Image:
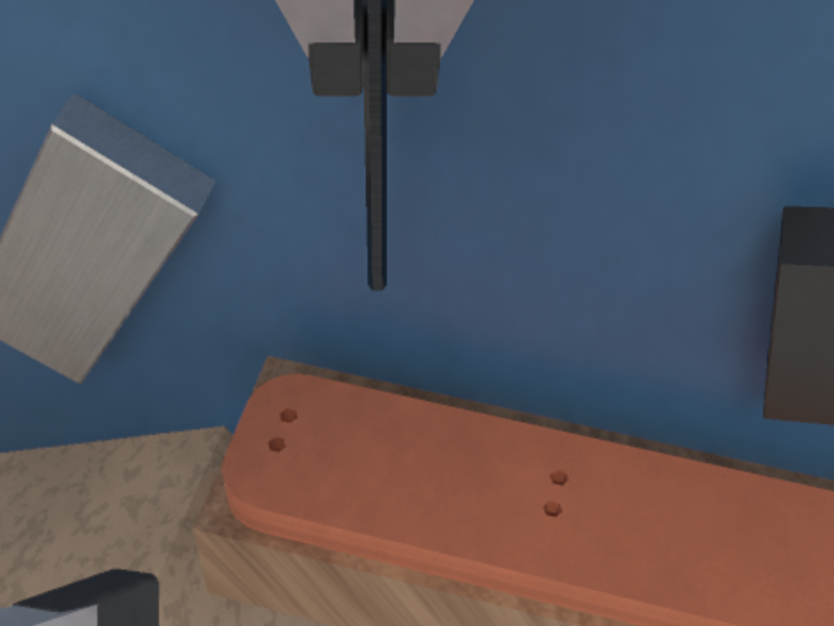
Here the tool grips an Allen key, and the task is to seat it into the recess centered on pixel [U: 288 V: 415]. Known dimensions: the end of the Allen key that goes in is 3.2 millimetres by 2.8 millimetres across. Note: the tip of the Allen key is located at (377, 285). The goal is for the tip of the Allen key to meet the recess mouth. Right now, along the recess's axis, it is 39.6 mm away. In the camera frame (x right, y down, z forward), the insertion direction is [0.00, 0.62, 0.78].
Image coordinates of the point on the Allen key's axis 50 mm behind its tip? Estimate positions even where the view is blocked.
(374, 40)
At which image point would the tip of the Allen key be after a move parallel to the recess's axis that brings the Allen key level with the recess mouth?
(376, 424)
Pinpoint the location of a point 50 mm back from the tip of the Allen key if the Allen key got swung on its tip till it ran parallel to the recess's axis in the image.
(380, 29)
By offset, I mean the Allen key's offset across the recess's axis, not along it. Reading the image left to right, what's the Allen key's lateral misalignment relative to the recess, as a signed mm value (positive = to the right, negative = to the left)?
+17 mm
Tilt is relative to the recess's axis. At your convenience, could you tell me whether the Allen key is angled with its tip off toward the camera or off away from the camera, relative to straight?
Away
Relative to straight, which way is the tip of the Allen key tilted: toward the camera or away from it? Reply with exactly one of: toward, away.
away
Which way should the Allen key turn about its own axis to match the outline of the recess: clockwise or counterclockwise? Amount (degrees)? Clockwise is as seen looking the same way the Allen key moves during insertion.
Unclear from this view: probably between 19° clockwise and 13° counterclockwise. I'd look again from closer, or from another side.
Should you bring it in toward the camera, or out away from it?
Out away from it
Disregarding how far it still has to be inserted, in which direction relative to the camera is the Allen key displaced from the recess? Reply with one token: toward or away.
toward
